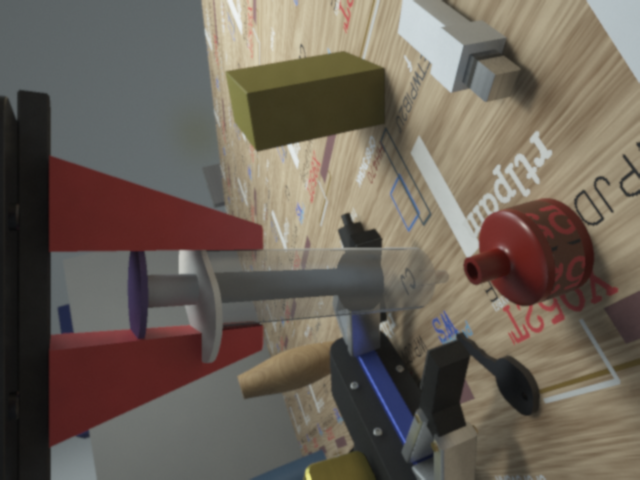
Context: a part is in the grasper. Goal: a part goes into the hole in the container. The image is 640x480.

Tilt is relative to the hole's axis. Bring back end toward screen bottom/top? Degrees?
Toward screen bottom, 11.1°
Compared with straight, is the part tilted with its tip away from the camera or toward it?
It's tilted with its tip away from the camera.
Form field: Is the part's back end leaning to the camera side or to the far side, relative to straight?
The back end leans 16.8° to the camera side.
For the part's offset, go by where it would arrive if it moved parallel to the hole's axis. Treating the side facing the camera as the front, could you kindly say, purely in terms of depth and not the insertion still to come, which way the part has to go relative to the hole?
Toward the front
